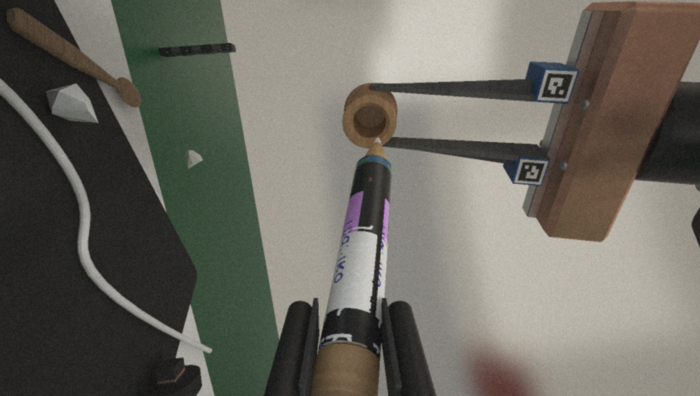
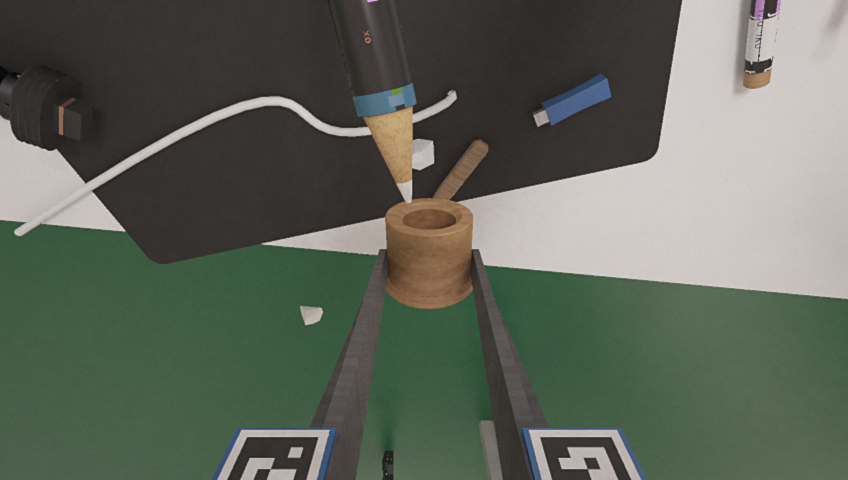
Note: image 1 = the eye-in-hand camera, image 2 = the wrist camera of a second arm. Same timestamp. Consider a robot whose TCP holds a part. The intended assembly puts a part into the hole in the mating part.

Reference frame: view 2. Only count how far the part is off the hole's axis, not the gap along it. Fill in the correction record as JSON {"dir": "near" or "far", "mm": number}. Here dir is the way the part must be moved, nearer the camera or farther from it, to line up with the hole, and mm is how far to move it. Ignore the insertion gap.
{"dir": "far", "mm": 5}

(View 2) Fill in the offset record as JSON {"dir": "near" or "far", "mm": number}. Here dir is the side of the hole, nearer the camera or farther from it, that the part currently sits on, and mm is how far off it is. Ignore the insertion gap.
{"dir": "near", "mm": 5}

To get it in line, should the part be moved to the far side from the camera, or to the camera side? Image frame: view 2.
To the far side from the camera, 5 mm.

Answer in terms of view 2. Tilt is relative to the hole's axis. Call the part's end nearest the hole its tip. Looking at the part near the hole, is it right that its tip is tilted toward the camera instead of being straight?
Yes

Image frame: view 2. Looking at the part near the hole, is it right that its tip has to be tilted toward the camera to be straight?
No

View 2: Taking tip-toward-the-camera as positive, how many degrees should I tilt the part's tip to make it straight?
-3 degrees

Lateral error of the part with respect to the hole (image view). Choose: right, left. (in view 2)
Left

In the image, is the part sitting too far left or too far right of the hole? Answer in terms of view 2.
Left

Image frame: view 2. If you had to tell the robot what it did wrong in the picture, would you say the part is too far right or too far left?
I'd say it's too far left.

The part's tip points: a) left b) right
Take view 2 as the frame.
b

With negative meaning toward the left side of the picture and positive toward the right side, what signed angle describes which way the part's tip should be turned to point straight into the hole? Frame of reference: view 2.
-11°
